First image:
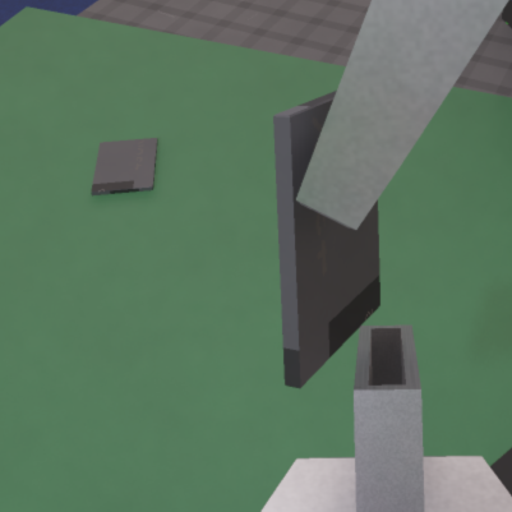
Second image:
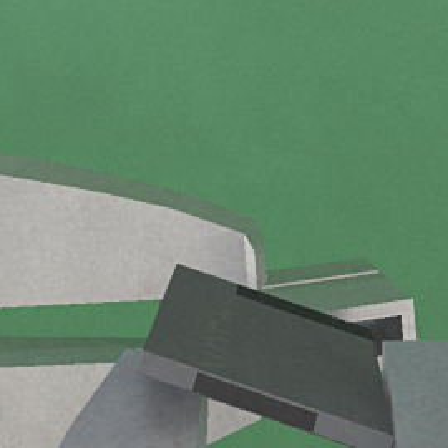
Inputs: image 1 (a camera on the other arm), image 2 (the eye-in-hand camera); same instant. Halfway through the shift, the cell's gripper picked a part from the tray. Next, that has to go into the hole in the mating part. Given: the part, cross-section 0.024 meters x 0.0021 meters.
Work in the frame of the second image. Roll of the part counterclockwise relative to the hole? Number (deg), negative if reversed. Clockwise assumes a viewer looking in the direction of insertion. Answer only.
-23
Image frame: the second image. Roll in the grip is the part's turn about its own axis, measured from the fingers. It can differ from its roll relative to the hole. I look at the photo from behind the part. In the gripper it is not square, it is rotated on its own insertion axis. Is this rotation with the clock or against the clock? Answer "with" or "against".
with
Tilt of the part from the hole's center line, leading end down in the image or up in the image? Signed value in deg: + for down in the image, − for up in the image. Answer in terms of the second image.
-1
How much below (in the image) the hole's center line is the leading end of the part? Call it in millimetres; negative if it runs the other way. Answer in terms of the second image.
-5.9
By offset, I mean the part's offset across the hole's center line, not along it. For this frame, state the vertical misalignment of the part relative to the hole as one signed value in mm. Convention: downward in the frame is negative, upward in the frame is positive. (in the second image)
+5.9 mm
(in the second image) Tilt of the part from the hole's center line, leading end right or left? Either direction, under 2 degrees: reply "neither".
right
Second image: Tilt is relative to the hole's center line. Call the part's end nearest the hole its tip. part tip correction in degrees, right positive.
-11
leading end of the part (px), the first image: (337, 342)
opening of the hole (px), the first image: (386, 353)
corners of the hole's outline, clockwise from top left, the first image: (371, 328), (400, 328), (406, 384), (368, 385)
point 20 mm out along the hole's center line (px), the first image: (382, 199)
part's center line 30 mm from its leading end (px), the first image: (329, 112)
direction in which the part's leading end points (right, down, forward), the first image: [0.03, 0.99, 0.13]
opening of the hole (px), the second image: (298, 349)
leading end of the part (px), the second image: (270, 304)
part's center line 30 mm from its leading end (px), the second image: (265, 397)
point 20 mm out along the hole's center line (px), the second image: (338, 408)
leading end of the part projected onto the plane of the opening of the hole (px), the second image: (267, 299)
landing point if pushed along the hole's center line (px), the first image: (337, 361)
